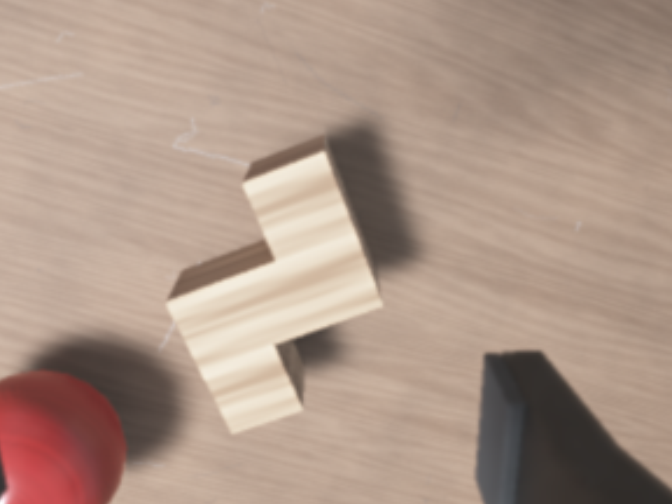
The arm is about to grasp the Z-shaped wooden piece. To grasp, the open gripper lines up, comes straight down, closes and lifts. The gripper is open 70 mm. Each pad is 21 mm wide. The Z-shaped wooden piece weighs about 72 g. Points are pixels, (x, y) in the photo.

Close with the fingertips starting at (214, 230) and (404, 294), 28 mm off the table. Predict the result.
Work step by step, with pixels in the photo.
Way in: clear.
The fingers overlap it by 4 mm from their tips.
Width at the pads: 50 mm
Once gripped, the pads press on it about 20° from head-on.
Weight: about 72 g
Center of mass: (277, 286), 19 mm horizontally from the middle of where it's gripped
The pads can hold that.
Answer: It's held firmly, and lifts cleanly.
